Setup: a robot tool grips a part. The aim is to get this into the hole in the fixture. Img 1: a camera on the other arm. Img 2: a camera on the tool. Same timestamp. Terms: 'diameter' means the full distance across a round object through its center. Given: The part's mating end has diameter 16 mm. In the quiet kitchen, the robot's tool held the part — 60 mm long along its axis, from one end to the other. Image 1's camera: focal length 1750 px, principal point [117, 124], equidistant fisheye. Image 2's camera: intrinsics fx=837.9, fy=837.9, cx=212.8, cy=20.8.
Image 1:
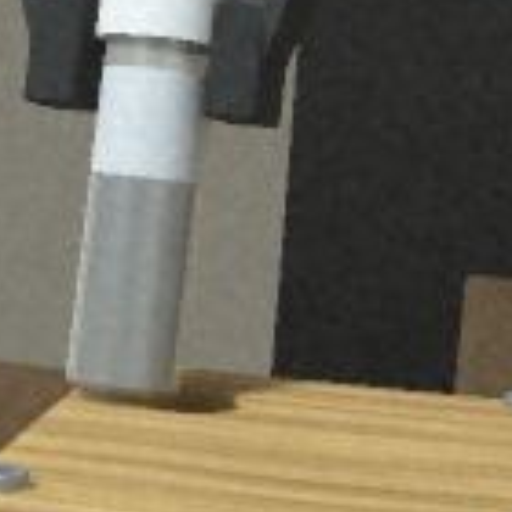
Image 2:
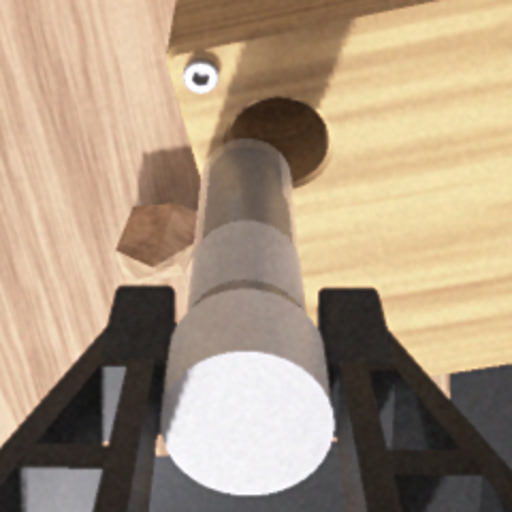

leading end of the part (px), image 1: [122, 389]
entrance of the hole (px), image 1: [176, 396]
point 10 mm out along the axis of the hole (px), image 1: [182, 327]
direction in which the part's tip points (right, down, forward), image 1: [-0.12, 0.99, -0.07]
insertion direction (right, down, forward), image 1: [-0.07, 1.00, 0.06]
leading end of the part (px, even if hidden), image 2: [246, 177]
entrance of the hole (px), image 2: [278, 144]
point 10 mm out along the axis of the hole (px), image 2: [281, 176]
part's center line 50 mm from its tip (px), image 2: [246, 363]
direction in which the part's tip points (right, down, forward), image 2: [0.04, -0.28, 0.96]
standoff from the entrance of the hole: 1.1 mm
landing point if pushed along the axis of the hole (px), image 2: [246, 173]
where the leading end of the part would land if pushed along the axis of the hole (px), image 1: [121, 397]

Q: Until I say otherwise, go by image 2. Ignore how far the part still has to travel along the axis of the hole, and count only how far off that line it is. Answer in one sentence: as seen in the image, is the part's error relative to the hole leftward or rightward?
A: Its error is leftward.

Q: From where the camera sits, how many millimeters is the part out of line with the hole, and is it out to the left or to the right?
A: 6.1 mm, to the left

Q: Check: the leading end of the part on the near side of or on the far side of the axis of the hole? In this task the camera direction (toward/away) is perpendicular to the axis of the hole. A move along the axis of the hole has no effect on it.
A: far side

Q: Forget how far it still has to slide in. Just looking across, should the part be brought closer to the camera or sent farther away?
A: closer

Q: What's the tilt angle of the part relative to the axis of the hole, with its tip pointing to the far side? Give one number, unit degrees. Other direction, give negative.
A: 8

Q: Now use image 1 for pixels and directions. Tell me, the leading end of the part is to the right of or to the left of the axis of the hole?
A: left

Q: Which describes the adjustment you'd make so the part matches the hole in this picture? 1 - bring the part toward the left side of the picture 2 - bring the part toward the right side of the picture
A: 2
